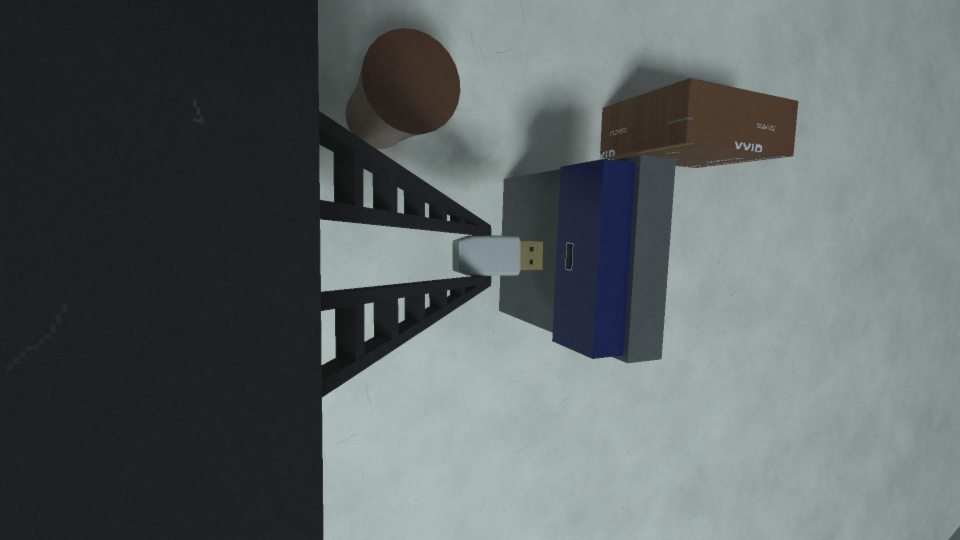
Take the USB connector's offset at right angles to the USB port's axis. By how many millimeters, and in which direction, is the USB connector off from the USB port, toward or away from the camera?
17 mm toward the camera

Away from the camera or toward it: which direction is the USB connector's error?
Toward the camera.
